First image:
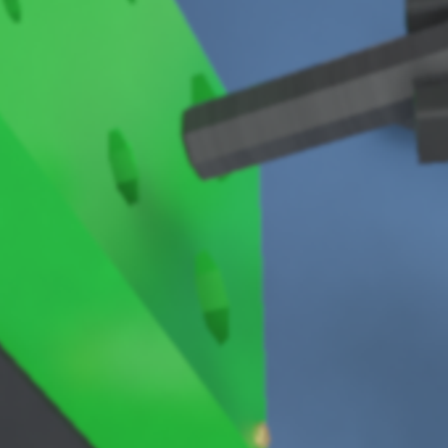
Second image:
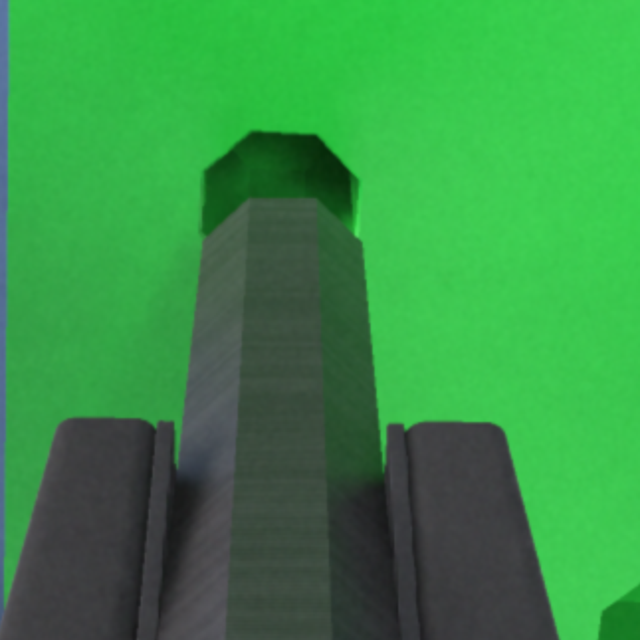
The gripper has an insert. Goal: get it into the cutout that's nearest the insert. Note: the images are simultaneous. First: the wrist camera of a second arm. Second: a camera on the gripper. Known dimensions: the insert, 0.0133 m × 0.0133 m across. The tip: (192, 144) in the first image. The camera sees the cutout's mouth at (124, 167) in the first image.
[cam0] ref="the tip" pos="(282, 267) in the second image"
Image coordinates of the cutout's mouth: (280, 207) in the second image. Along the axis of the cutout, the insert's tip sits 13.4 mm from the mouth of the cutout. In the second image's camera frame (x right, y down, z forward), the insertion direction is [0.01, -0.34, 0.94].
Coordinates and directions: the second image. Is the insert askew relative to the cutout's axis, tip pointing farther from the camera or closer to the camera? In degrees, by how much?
1° farther
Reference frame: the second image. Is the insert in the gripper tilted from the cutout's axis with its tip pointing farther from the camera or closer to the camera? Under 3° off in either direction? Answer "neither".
neither
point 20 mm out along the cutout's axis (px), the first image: (228, 134)
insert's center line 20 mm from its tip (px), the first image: (301, 110)
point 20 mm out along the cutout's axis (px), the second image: (279, 301)
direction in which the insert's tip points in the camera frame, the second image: [0.01, -0.33, 0.94]
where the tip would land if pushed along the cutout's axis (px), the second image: (282, 207)
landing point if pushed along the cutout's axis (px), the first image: (124, 166)
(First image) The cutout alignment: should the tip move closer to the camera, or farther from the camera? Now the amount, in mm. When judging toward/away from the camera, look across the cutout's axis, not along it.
0.2 mm closer
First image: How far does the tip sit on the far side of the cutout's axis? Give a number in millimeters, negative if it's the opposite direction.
+0.2
